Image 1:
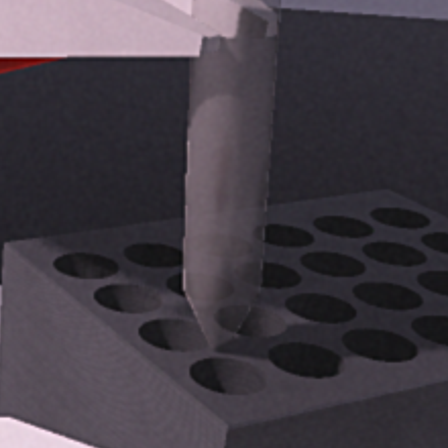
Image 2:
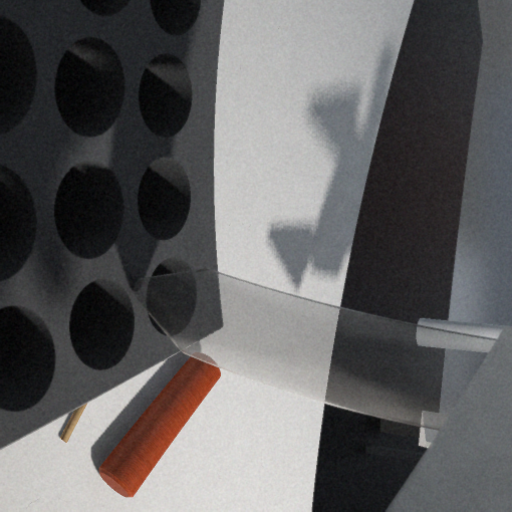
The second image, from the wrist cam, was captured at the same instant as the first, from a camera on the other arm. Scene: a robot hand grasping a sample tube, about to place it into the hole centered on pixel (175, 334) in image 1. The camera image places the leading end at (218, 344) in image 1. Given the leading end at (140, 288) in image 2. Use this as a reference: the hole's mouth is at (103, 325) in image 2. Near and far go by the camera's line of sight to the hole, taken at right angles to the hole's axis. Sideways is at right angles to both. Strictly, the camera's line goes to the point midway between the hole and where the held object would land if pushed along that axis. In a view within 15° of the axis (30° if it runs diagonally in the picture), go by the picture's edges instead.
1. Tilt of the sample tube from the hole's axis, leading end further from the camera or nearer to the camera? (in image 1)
Further
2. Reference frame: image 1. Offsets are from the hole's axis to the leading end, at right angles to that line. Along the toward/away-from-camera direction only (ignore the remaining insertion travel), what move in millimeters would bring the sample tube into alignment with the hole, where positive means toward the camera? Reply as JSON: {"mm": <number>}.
{"mm": -6}
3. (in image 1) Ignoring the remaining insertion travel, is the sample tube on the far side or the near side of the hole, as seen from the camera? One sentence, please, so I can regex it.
It is on the near side.
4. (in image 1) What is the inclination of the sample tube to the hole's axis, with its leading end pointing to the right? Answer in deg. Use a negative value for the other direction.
4
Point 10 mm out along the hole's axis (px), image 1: (179, 302)
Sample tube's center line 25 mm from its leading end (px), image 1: (222, 265)
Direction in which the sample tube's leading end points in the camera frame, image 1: [0.06, 0.85, 0.52]
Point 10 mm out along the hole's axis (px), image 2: (132, 335)
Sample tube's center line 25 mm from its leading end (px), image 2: (224, 321)
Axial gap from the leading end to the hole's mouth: 2 mm
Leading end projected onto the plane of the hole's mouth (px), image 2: (136, 287)
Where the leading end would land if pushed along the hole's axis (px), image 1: (218, 350)
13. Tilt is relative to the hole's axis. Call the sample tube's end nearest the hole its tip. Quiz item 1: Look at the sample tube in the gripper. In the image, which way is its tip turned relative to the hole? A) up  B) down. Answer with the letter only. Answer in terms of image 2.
A
